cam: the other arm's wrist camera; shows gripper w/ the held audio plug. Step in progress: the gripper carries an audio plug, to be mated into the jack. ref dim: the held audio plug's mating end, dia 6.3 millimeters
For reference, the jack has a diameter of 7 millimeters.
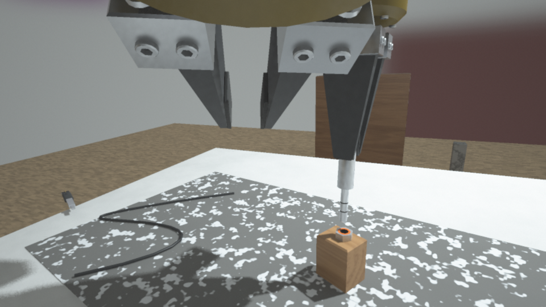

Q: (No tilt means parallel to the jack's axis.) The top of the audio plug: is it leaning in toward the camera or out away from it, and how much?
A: Out away from the camera, 3 degrees
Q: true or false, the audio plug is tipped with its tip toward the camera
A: true
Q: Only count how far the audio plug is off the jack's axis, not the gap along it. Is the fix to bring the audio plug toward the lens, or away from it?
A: Toward the lens, 5 mm.
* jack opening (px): (344, 231)
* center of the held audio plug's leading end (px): (342, 221)
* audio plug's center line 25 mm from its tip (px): (344, 192)
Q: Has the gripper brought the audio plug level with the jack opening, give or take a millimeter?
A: no
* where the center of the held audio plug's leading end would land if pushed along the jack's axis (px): (342, 227)
